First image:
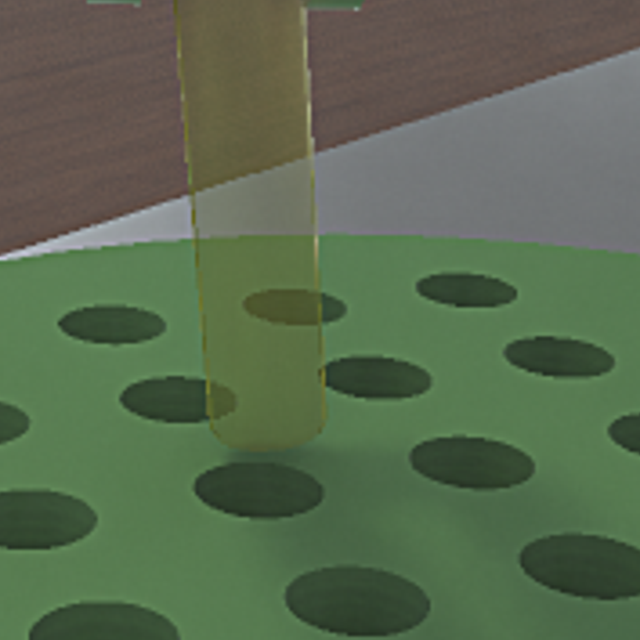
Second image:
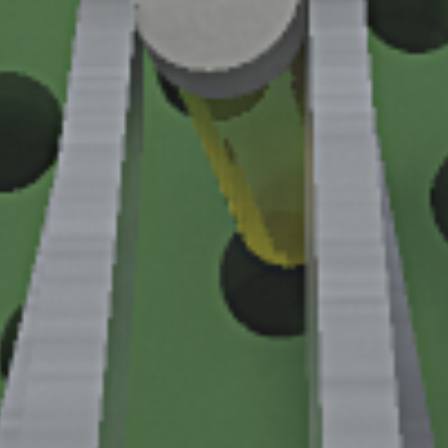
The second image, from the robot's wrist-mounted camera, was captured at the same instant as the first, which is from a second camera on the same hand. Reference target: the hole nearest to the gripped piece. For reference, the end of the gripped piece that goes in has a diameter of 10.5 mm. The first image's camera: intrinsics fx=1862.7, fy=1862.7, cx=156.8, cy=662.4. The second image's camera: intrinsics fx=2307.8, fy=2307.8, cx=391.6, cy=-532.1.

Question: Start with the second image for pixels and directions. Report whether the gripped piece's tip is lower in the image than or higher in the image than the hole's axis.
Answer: higher
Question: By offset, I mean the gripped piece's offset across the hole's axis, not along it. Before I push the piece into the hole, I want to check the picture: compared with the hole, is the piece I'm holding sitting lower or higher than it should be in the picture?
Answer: higher
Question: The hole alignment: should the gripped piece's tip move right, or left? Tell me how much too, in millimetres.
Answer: left, 1 mm
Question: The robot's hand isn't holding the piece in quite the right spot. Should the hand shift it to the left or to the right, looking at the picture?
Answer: It should shift it to the left.
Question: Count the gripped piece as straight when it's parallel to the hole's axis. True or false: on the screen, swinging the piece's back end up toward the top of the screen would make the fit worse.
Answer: True
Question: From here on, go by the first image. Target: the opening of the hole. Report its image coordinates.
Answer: (258, 489)
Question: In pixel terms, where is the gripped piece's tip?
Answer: (268, 431)
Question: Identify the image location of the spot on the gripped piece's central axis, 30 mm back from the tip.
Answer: (245, 89)
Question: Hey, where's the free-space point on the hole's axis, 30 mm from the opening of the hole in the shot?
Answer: (279, 150)
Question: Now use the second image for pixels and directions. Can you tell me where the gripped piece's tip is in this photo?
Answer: (292, 211)
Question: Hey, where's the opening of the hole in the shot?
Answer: (281, 273)
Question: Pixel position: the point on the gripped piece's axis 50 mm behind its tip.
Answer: (225, 18)
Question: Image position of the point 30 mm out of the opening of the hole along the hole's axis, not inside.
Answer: (286, 195)
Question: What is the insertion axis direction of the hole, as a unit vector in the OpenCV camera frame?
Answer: [-0.05, 0.51, 0.86]
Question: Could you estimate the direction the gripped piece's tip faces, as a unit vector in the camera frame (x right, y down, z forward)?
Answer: [0.07, 0.56, 0.83]
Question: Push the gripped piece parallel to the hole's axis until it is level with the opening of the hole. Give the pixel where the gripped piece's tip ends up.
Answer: (292, 219)
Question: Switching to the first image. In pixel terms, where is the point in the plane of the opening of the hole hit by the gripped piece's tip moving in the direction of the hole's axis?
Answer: (266, 466)
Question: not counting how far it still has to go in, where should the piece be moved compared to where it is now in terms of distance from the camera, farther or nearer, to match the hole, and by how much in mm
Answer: nearer, 5 mm
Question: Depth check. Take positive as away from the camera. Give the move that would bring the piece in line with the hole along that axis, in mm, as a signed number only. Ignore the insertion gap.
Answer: -5
